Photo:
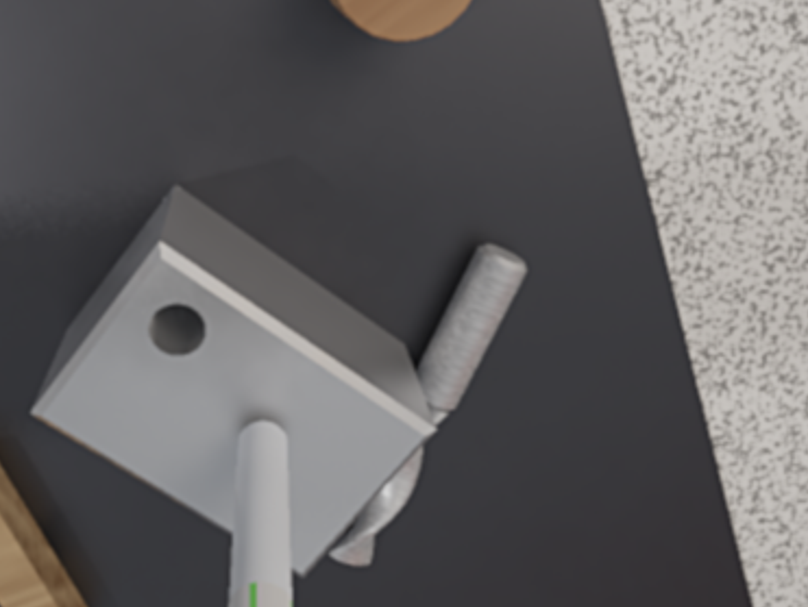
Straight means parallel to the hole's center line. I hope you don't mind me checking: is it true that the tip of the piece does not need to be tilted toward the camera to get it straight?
Yes

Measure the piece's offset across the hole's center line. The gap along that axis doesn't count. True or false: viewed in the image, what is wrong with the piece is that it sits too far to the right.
True

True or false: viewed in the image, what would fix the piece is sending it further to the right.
False

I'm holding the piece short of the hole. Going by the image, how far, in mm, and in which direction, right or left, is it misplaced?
18.1 mm, right

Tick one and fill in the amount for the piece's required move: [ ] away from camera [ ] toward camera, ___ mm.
Toward camera, 22.7 mm
